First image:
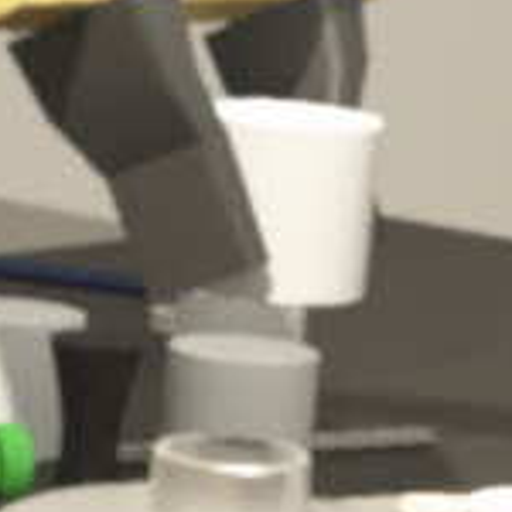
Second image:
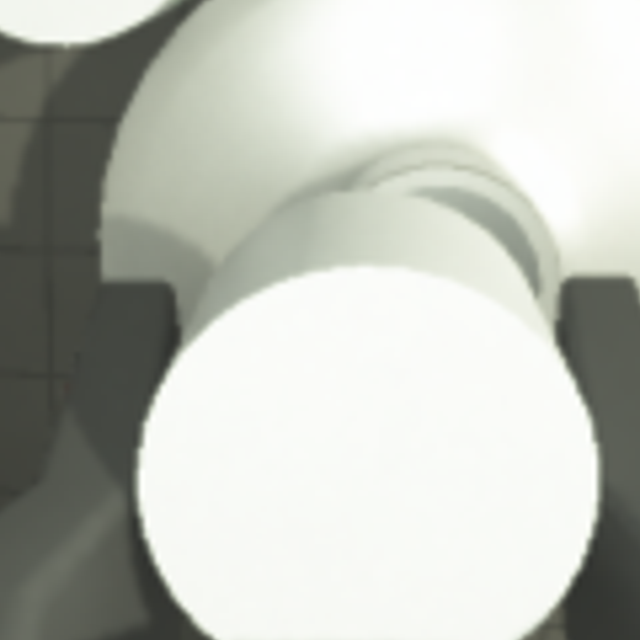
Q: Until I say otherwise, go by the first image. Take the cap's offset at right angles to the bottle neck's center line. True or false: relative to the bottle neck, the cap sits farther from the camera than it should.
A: True
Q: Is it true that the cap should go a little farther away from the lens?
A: No
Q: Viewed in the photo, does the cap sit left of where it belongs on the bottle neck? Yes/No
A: No
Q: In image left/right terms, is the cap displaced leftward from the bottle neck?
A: No
